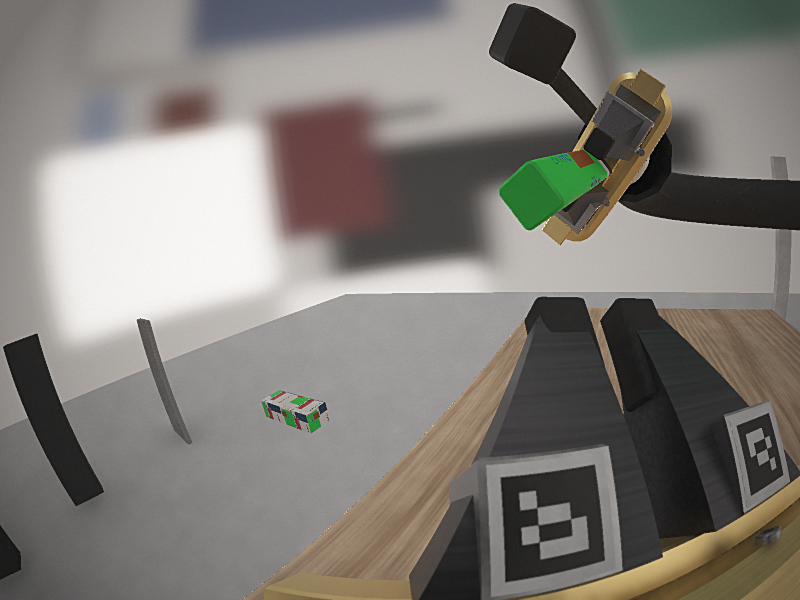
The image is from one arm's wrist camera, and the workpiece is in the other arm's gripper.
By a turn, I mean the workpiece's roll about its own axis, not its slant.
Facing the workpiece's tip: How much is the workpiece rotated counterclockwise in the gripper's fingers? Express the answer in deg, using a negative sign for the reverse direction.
-17
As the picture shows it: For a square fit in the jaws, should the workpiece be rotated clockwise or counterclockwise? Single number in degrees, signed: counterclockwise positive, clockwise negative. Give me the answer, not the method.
17
